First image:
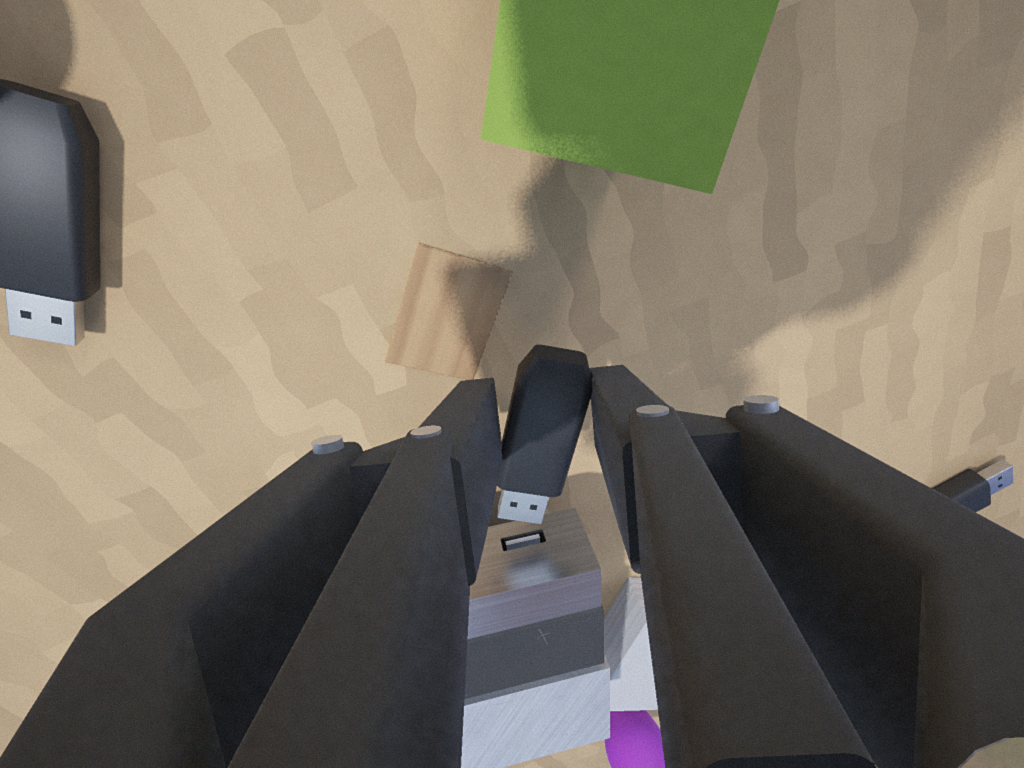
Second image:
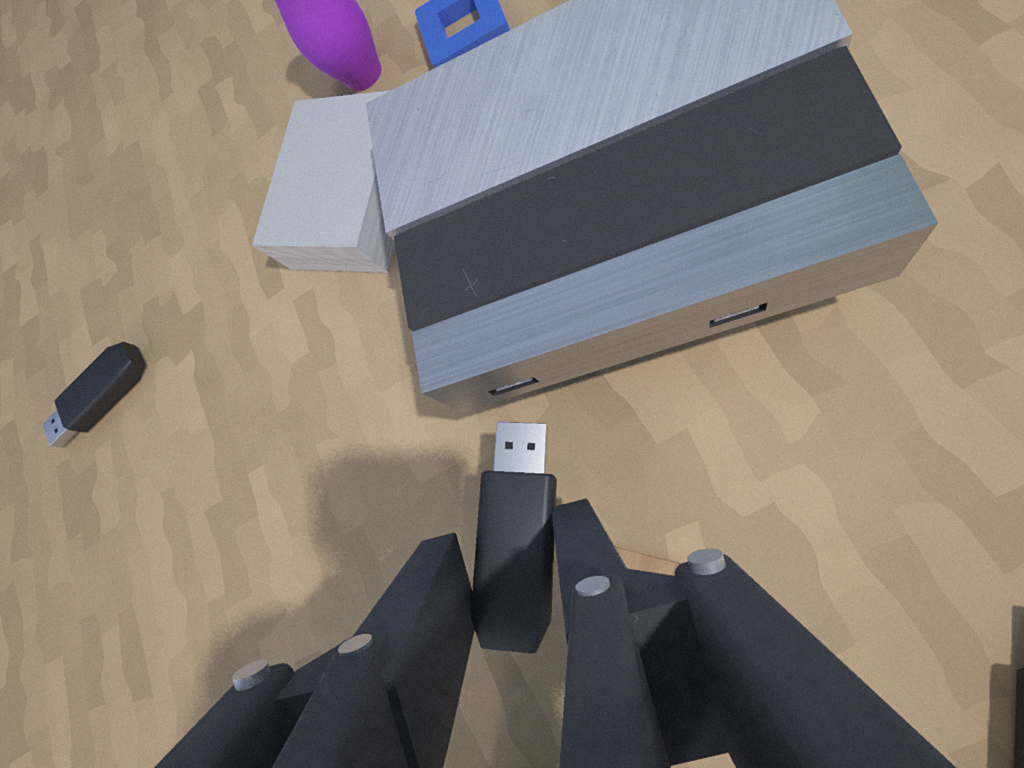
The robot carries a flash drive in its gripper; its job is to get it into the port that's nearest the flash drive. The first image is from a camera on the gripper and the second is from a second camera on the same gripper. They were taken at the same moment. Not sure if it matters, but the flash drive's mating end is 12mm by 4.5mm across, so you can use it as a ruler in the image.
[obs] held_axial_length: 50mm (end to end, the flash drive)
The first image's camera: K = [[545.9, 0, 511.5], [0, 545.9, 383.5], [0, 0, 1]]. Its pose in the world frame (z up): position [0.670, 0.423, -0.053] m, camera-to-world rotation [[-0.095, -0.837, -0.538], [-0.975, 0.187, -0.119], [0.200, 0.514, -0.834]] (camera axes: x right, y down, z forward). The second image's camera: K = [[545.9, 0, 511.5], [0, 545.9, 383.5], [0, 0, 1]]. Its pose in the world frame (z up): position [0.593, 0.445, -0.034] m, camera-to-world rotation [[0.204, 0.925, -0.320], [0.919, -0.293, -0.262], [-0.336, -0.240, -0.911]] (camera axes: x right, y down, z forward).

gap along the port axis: 9.7 mm
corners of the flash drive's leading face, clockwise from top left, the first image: x=497, y=506, x=540, y=512, x=541, y=524, x=497, y=518
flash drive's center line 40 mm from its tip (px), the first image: x=551, y=391
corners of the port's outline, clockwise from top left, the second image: x=487, y=391, x=533, y=376, x=539, y=381, x=494, y=396
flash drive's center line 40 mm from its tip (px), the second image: x=512, y=600
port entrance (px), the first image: x=523, y=540
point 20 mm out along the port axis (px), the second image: x=531, y=465

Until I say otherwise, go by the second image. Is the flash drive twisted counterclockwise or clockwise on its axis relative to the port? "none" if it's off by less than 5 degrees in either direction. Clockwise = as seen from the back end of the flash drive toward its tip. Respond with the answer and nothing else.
clockwise

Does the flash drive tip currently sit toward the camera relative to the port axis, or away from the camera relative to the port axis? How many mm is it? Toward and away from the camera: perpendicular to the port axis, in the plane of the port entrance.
0.0 mm
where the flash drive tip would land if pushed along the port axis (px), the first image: x=522, y=540
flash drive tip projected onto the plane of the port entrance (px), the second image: x=514, y=386
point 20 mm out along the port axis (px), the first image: x=516, y=487

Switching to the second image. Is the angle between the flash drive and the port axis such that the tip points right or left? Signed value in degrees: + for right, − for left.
16

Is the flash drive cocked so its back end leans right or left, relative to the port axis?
left

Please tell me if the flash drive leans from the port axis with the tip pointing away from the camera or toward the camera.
toward

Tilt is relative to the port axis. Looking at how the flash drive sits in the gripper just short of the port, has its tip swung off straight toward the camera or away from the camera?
Its tip has swung 3° toward the camera.
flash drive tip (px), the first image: x=519, y=515
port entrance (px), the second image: x=513, y=386
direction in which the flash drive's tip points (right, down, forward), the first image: [-0.18, 0.85, 0.50]
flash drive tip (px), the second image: x=522, y=423

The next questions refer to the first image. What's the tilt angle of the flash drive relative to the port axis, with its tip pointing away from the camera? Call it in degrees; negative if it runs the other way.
-1

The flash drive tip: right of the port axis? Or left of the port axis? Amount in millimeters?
left, 0.2 mm
